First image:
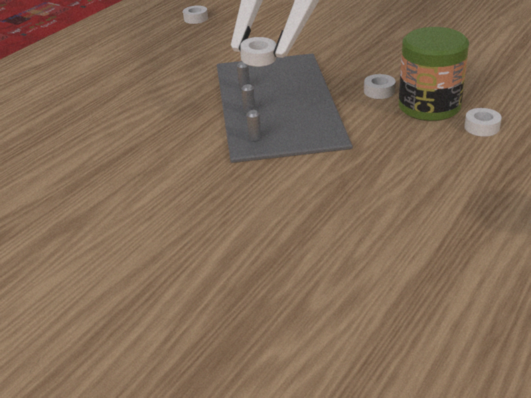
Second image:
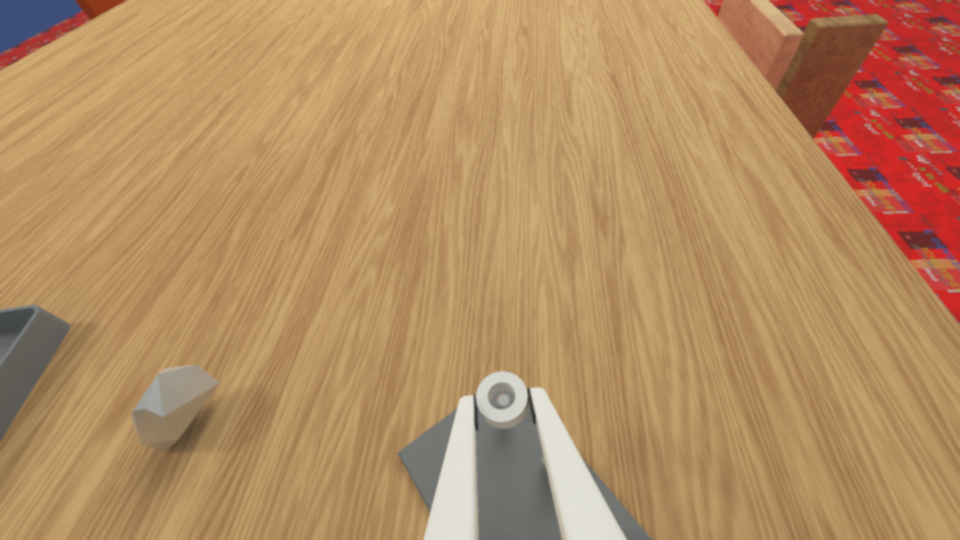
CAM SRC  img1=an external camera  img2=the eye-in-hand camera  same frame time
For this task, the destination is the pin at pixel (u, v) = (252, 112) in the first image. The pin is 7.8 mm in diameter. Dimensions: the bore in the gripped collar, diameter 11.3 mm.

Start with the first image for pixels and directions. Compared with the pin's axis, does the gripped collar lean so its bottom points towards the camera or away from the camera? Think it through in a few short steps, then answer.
If it were straight, the gripped collar would be seen about 65° from end-on
It's seen about 62° from end-on
Its back end leans 65 - 62 = 3° towards the camera, so its bottom points away from the camera
Answer: Away
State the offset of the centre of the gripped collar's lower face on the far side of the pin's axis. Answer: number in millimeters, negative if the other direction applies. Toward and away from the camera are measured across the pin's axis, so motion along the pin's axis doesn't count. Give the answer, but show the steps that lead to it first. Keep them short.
The first image: bottom at x=258, y=58, pin at x=252, y=112
The second image: bottom at x=503, y=403, pin at x=503, y=400
Let g be the gap along the axis, d the offset away from the first image's camera, and s the offset to the right in the first image
s ≈ 5.6 mm
In the first image it looks 30.6 mm out along the axis: 0.87 g + 0.49 d = 30.6
In the second image it looks -1.3 mm out along the axis: 0.35 g - 0.83 d - 0.43 s = -1.3
Solving: g = 29.0 mm, d = 10.9 mm
Answer: 10.9
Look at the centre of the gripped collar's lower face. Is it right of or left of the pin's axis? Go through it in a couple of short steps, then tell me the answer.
Bottom at x=258, y=58, pin at x=252, y=112
Gap along the axis ≈ 29.0 mm
Pushed straight on, it lands at x=261, y=102
Its miss has a component of 9.4 px right
Scale that way ≈ 1.68 px/mm
Offset = 9.4 / 1.68 = 5.6 mm
Answer: Right
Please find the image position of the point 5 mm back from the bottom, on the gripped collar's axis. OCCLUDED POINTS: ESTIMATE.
x=258, y=50
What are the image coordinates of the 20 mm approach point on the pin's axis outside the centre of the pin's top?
x=250, y=81
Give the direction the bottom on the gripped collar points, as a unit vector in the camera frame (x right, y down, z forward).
[0.00, 0.77, 0.64]
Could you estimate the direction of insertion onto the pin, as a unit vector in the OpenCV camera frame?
[0.06, 0.80, 0.59]
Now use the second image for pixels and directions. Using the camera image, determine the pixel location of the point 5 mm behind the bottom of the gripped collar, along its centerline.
x=502, y=398
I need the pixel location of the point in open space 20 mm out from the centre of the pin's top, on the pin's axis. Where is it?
x=501, y=383
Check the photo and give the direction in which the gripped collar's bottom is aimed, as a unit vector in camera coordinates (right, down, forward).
[0.17, 0.63, 0.75]
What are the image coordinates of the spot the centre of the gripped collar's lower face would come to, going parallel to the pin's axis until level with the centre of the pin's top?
x=506, y=425
